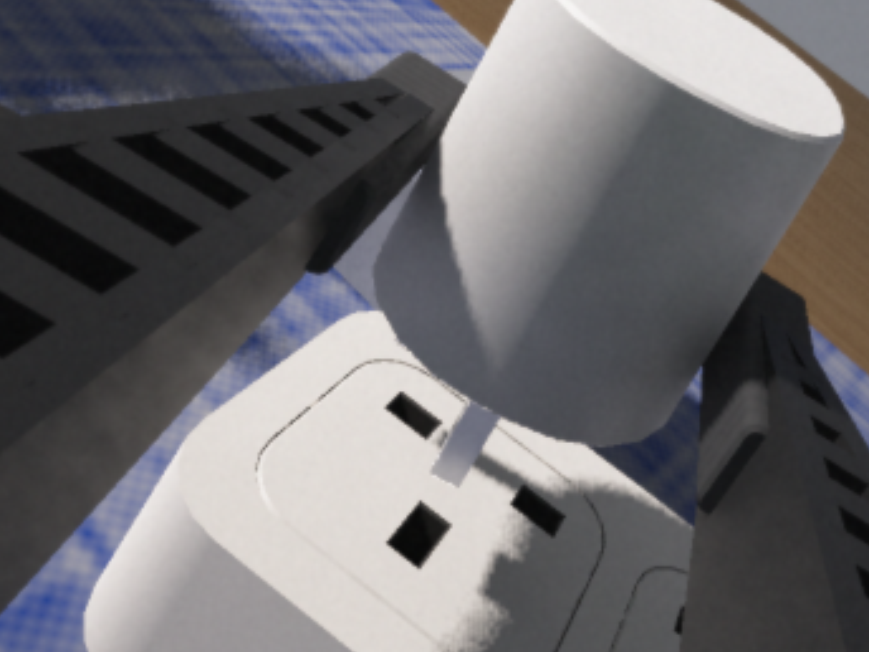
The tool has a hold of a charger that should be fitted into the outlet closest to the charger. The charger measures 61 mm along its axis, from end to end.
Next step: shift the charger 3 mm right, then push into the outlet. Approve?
No. Tilt the charger's top 3 degrees right, pivoting on its bottom. Turn it 10 degrees clockwise, as seen from its top. Then make that move, and slide it straight in.
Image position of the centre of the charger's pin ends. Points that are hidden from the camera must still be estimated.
[468, 425]
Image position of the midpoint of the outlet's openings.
[446, 500]
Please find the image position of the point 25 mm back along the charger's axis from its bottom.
[557, 272]
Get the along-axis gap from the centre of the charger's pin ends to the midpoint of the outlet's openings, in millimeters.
11 mm
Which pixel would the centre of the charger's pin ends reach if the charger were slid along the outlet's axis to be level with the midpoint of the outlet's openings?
[427, 486]
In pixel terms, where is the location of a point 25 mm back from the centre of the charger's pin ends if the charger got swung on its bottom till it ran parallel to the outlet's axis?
[568, 276]
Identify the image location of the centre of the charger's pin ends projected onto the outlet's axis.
[486, 439]
